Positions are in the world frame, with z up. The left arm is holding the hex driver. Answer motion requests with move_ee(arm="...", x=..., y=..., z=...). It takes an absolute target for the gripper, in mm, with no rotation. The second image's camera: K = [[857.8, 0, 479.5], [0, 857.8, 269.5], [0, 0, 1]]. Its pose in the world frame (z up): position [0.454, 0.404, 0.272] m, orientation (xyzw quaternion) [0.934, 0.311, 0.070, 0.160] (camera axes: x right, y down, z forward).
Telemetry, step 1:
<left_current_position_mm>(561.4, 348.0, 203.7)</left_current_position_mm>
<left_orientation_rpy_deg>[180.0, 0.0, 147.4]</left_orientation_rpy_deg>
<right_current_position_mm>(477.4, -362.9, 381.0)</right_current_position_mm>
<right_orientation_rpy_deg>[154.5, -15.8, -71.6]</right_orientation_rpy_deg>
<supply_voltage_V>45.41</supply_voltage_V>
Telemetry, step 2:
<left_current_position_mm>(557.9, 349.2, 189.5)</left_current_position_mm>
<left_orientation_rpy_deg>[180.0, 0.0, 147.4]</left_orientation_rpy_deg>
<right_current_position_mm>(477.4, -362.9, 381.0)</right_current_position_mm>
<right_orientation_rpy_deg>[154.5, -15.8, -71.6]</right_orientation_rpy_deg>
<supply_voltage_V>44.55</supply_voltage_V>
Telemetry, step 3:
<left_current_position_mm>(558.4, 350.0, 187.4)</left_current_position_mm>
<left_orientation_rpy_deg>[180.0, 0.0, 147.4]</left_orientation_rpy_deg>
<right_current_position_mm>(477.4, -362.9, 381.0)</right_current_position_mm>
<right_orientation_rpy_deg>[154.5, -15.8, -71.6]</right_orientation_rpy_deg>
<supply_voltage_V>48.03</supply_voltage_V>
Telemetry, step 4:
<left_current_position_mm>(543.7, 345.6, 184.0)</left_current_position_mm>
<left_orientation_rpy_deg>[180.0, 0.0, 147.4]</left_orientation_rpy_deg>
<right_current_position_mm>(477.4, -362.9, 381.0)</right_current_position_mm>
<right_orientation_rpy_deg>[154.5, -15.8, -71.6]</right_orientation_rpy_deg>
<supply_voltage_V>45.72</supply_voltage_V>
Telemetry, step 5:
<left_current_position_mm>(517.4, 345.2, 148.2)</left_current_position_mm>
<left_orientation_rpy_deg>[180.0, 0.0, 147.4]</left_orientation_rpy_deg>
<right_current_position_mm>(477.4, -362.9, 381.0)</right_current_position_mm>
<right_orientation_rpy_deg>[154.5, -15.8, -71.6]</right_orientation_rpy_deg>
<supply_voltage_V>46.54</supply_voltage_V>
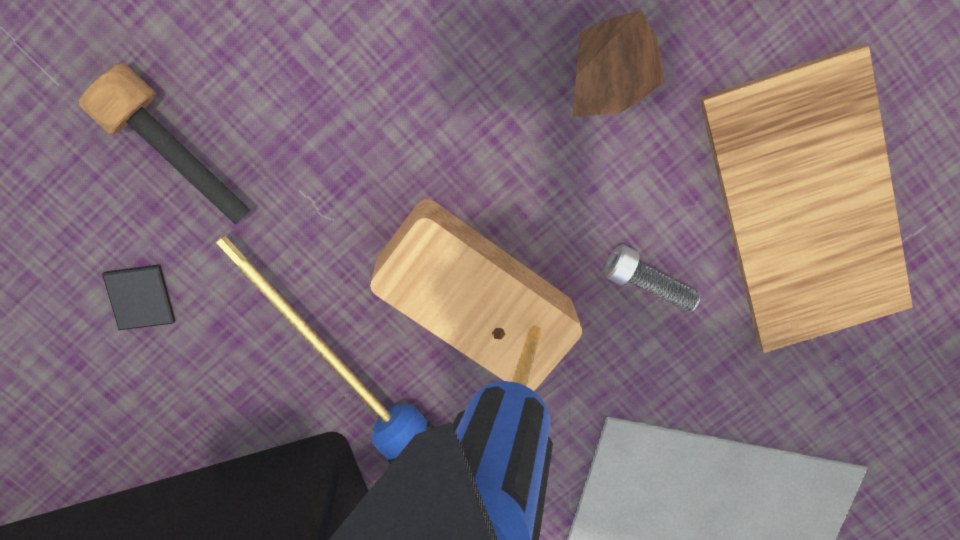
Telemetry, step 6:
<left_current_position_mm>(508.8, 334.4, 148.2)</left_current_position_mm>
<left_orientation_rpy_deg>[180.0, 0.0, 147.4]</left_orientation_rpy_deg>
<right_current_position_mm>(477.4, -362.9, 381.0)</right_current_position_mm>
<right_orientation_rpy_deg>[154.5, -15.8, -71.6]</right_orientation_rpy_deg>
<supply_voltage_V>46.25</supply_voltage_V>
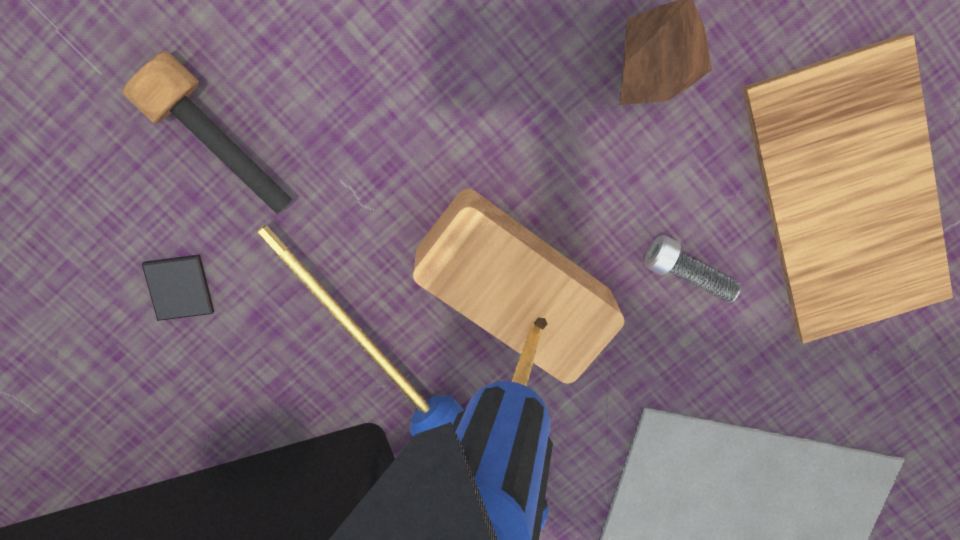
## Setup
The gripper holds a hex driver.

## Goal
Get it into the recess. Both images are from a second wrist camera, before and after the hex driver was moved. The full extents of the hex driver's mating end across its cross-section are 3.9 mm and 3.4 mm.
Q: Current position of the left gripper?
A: (508.8, 334.4, 148.2)
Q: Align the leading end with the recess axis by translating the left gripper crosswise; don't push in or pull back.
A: move_ee(arm="left", x=508.7, y=337.3, z=148.2)
